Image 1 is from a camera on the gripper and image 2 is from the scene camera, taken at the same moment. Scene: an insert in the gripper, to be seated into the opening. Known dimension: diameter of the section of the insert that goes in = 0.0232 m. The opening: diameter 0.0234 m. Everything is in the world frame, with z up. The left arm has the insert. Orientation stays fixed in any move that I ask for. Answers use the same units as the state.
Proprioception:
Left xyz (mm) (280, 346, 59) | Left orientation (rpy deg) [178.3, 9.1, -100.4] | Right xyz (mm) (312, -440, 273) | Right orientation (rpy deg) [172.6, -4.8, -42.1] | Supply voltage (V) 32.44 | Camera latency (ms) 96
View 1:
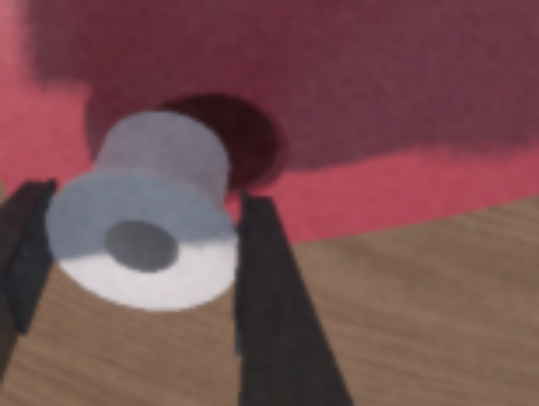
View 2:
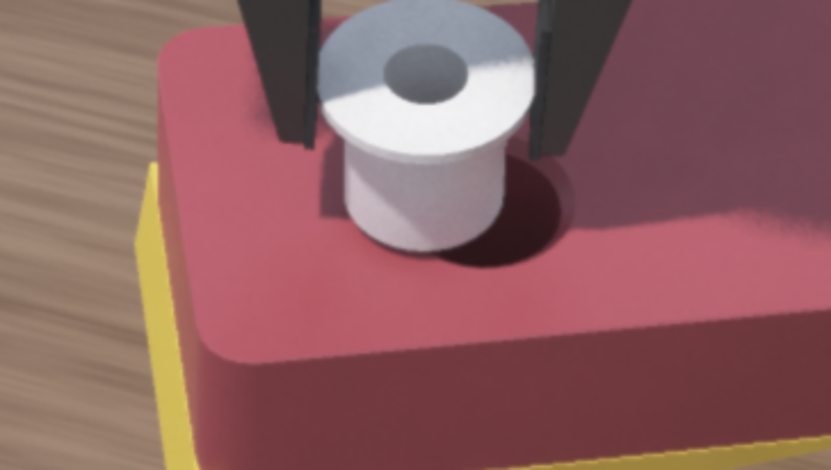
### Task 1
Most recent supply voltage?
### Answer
32.44 V
